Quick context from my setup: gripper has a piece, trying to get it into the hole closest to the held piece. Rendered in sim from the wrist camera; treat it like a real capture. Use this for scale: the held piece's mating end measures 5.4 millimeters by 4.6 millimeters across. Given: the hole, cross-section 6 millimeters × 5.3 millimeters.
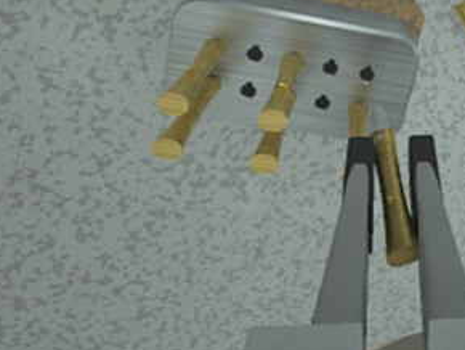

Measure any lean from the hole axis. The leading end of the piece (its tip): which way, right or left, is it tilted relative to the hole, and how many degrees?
Left, 7°
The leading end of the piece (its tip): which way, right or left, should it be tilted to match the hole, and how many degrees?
Right, 7°
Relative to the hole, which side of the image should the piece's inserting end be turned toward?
Right
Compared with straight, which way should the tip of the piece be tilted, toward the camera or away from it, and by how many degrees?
Away from the camera, 9°
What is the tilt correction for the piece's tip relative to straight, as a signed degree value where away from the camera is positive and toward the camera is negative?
+9°
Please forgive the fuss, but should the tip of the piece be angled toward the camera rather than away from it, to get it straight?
No
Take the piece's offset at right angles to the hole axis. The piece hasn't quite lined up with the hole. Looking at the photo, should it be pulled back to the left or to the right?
It should be pulled back to the left.
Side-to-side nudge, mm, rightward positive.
-3 mm
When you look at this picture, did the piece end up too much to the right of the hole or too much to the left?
right
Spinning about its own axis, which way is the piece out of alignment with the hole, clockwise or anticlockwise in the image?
It's out anticlockwise.
